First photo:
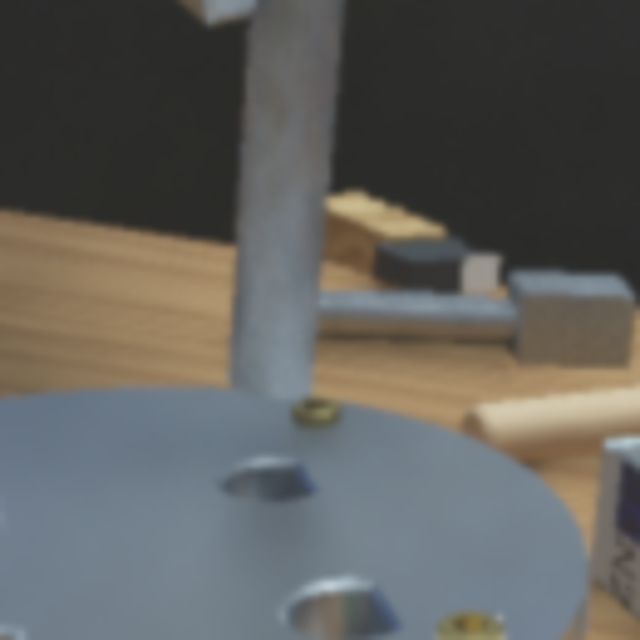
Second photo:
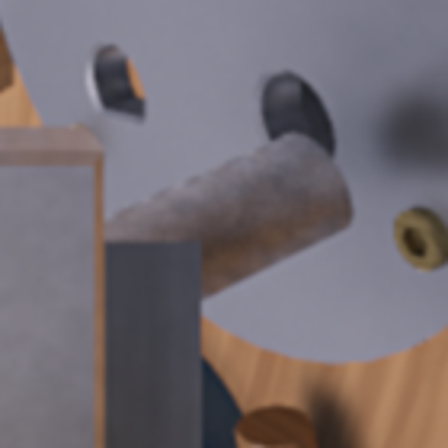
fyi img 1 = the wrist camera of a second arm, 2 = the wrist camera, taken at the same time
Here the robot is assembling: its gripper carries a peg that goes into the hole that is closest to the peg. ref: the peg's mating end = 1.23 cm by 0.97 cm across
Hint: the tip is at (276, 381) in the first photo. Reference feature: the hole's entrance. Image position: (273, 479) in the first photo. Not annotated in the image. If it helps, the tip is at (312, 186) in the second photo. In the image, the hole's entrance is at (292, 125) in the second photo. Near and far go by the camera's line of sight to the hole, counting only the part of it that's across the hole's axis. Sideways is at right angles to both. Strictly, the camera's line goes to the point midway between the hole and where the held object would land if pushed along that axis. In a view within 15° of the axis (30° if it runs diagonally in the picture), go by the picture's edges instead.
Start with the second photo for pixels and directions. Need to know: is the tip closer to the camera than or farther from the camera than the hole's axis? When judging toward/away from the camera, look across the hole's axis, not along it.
Closer
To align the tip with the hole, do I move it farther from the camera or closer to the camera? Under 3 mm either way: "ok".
Farther
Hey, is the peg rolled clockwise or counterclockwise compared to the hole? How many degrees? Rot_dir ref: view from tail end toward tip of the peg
Clockwise, 1.6°
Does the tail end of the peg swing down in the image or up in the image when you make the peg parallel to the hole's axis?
Up
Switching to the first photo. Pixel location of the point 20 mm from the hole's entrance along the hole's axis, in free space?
(270, 322)
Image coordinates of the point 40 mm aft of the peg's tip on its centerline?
(299, 67)
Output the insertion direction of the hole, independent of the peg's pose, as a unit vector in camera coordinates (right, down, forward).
[-0.02, 0.95, 0.31]
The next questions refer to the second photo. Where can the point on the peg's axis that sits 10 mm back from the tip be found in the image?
(241, 219)
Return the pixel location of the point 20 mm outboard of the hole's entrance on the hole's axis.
(160, 172)
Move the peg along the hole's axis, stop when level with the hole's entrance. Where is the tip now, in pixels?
(368, 164)
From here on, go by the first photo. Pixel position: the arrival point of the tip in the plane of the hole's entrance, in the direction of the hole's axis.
(277, 443)
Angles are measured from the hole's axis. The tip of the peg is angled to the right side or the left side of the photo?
It is angled to the left side.
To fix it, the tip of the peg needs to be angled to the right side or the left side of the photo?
It needs to be angled to the right side.
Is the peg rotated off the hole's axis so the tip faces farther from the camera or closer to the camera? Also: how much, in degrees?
Farther, 1.1°
